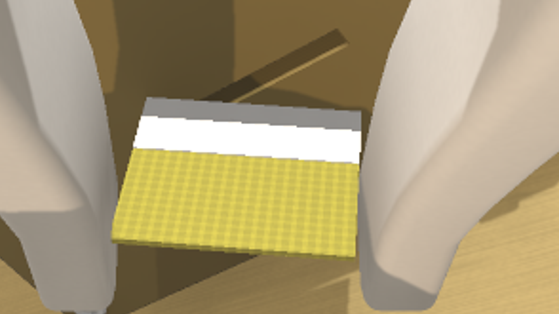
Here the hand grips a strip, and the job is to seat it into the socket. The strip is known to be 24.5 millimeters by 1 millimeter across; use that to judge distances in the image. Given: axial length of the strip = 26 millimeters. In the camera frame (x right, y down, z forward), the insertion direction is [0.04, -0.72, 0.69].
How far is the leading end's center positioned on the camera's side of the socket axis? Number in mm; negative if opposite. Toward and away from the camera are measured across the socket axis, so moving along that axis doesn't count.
-2.1

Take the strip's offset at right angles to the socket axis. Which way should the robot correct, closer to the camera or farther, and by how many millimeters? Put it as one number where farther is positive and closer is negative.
-2.1 mm

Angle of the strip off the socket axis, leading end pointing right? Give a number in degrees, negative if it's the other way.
3.7

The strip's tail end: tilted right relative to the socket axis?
No

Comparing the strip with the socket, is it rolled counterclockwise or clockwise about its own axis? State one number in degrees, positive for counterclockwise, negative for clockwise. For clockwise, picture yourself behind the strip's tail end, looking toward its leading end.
-35.1

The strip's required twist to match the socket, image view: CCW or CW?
CCW

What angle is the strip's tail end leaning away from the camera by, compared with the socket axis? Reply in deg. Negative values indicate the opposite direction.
-6.7

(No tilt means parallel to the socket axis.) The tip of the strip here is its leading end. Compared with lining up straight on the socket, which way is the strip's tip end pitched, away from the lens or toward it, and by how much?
Away from the lens, 6.7°
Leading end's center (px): (253, 108)
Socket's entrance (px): (244, 87)
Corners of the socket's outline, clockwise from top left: (150, 128), (336, 31), (346, 43), (160, 139)
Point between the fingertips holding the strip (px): (237, 245)
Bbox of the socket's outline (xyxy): [150, 31, 346, 139]
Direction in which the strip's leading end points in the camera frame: [0.11, -0.63, 0.77]
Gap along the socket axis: 1.0 mm
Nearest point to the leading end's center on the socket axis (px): (244, 93)
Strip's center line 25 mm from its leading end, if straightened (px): (246, 267)
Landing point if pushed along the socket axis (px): (253, 102)
